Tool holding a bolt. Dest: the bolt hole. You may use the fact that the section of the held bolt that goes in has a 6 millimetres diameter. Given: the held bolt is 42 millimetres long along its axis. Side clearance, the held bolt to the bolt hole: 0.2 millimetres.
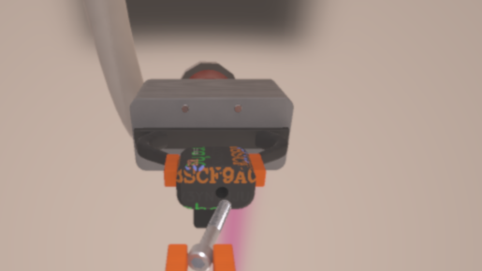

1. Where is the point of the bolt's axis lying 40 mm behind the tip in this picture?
(199, 259)
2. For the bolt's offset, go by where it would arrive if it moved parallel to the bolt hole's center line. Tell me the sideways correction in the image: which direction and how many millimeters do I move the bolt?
Left, 1 mm
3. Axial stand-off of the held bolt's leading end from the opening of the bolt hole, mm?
16 mm
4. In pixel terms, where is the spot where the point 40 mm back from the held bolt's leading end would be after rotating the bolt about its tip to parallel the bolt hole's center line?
(231, 259)
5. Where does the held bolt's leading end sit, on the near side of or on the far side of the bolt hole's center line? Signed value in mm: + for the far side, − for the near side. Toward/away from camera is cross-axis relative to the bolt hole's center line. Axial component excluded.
-1
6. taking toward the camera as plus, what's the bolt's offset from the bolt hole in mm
+1 mm
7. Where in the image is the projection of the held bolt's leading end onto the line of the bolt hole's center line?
(223, 208)
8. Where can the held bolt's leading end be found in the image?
(225, 205)
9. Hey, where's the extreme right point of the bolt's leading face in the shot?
(231, 205)
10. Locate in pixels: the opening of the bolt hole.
(222, 192)
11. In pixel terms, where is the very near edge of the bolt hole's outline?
(221, 186)
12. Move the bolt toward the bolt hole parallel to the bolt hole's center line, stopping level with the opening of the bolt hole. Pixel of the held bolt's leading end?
(223, 189)
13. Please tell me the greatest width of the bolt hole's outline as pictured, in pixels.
13 px
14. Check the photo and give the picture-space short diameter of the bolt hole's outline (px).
12 px
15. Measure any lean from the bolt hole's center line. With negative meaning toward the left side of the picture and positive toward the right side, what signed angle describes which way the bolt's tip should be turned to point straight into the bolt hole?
-16.9°
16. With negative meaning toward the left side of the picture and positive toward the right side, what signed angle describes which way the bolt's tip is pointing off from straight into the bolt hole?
+16.9°
